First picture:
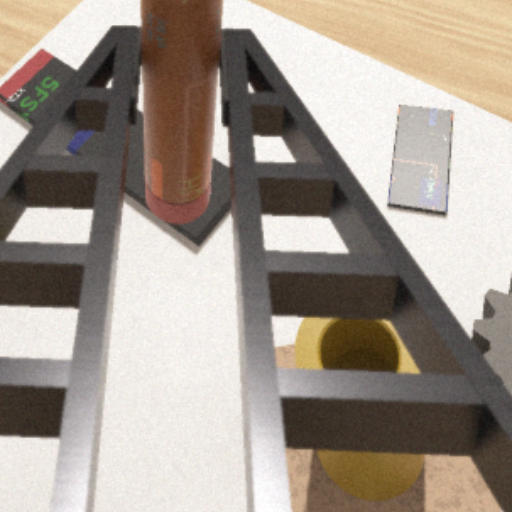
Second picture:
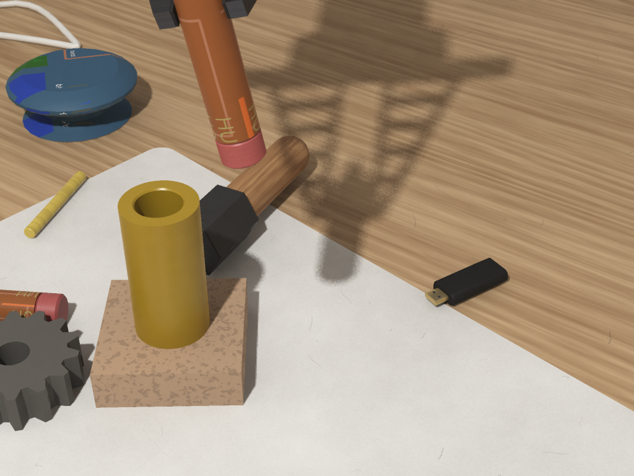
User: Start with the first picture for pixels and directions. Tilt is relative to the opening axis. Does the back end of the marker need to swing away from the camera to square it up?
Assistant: Yes
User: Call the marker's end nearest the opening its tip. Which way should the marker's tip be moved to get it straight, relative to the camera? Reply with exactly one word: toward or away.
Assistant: toward
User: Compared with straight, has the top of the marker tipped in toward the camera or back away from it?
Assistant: It has tipped 2 degrees in toward the camera.
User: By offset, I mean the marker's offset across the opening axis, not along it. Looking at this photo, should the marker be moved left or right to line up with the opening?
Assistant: It should be moved right.
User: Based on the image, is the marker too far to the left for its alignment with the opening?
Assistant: Yes
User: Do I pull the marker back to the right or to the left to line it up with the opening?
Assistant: right
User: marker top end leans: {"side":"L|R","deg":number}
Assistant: {"side":"R","deg":11}
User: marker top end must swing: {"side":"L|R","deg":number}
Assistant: {"side":"L","deg":11}
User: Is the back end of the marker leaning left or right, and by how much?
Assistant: Right, 11°
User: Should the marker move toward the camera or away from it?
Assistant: toward
